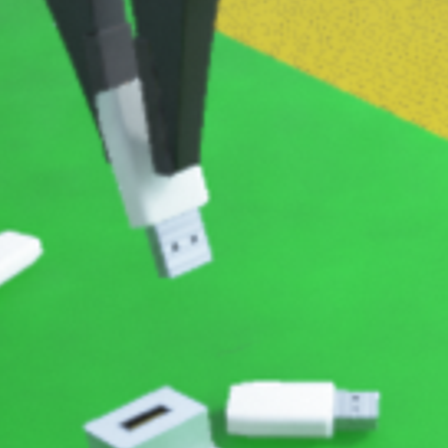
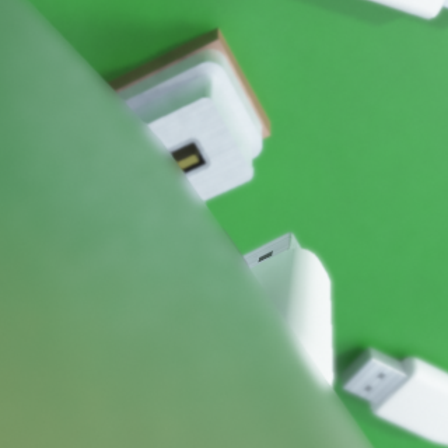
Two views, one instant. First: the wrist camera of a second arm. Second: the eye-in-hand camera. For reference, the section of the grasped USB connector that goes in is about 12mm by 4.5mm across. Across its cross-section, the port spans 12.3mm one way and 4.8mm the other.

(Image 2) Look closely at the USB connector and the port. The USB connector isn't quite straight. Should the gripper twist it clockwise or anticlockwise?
clockwise

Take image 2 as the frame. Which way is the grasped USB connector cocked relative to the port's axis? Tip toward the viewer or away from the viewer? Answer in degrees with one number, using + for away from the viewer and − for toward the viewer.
13

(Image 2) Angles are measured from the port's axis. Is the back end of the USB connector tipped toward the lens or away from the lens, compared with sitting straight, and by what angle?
Toward the lens, 13°

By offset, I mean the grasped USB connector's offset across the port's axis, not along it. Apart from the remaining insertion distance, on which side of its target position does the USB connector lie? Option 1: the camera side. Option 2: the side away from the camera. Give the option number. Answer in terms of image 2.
1

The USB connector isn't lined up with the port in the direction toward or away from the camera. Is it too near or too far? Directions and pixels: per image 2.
Too near

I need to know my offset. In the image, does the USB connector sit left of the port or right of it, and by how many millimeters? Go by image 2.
Right of it, 14.5 mm

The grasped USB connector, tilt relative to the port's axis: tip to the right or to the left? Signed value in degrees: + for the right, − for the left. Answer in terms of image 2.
7

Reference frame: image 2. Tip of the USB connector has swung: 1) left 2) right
2
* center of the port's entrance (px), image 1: x=145, y=417
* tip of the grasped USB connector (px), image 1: x=185, y=269
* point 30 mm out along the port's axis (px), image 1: x=123, y=298
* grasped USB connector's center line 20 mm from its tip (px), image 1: x=159, y=177
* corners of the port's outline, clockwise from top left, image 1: x=118, y=424, x=160, y=404, x=172, y=410, x=129, y=431
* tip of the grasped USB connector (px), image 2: x=259, y=265
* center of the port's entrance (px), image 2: x=169, y=167
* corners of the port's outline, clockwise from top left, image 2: x=131, y=170, x=194, y=140, x=207, y=163, x=145, y=192
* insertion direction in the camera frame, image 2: [0.00, -0.41, 0.91]
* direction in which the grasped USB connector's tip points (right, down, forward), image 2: [0.11, -0.20, 0.97]
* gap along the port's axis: 33.1 mm
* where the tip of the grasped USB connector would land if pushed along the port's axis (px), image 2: x=254, y=159
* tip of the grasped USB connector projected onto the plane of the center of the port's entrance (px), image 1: x=205, y=401

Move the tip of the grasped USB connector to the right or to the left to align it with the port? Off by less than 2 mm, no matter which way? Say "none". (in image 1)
left
